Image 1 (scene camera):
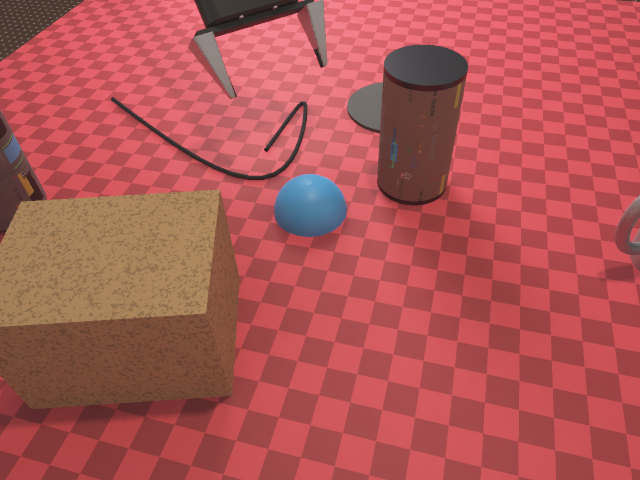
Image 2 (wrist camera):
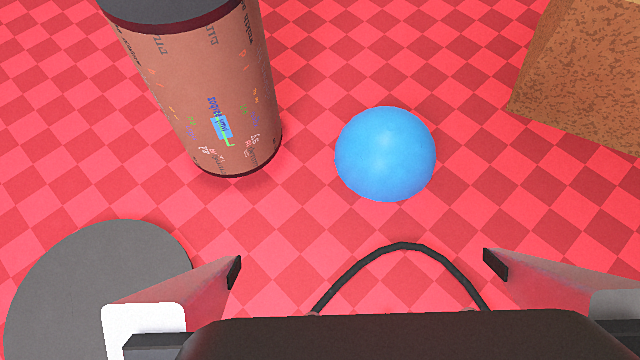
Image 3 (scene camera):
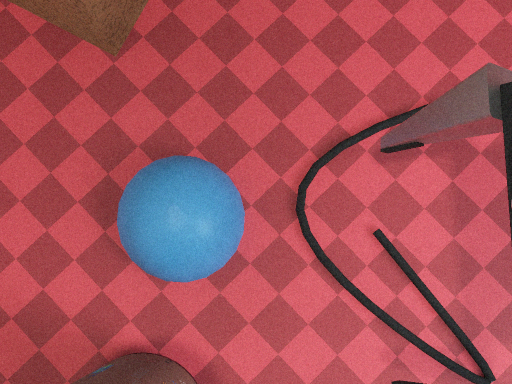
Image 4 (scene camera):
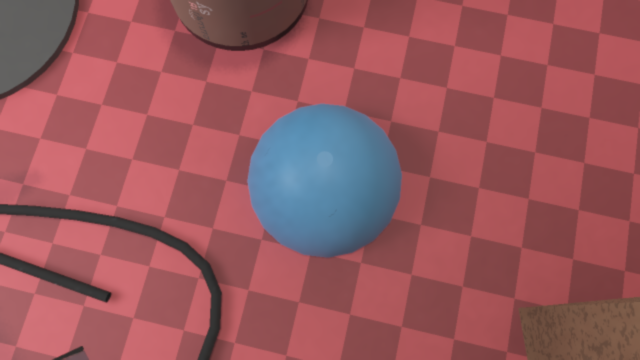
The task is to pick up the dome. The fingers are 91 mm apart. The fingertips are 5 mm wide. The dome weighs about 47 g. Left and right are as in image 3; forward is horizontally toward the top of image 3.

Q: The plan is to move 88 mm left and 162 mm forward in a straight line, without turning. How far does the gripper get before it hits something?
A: About 172 mm
